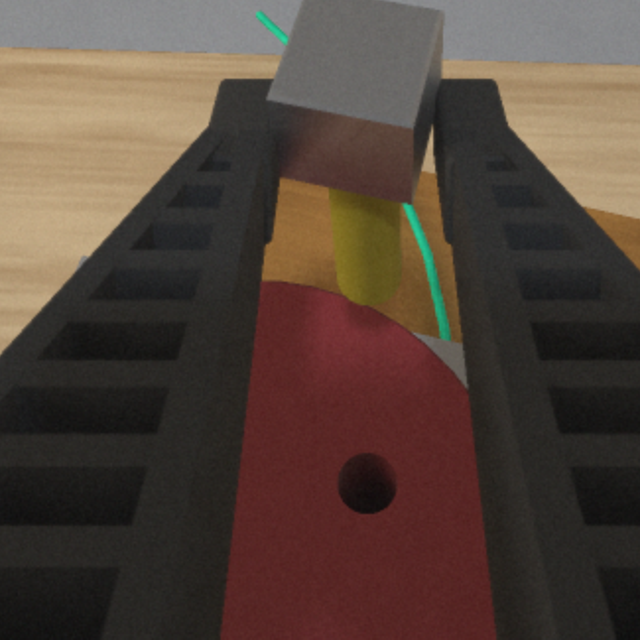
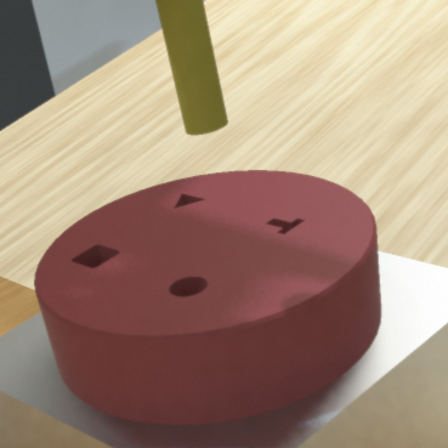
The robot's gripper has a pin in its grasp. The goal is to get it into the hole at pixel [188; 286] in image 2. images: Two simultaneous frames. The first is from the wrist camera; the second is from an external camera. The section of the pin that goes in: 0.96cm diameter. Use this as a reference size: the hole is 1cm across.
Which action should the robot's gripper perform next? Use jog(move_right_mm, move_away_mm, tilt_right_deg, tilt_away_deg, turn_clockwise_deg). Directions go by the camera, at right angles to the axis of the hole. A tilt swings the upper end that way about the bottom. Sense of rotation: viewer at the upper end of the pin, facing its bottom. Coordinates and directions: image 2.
jog(-10.8, 7.6, 3, -4, 0)
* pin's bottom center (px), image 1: [369, 274]
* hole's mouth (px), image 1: [367, 483]
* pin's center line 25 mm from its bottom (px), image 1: [364, 188]
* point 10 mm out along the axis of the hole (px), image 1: [367, 457]
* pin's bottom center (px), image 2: [206, 126]
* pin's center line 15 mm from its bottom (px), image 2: [191, 58]
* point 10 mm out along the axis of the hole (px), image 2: [181, 251]
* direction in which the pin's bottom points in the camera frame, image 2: [0.24, 0.81, 0.53]
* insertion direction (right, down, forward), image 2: [0.19, 0.78, 0.59]
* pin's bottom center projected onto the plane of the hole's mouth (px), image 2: [233, 293]
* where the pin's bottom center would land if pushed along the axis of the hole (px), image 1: [368, 405]
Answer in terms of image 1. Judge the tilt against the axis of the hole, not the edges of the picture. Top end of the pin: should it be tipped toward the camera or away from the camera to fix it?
away
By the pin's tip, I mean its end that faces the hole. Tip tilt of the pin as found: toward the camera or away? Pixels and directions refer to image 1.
As found, the tip is tilted 5° away from the camera.
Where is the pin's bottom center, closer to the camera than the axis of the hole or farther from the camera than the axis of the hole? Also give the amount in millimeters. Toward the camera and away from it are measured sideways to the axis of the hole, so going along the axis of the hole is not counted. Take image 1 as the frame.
13.2 mm farther
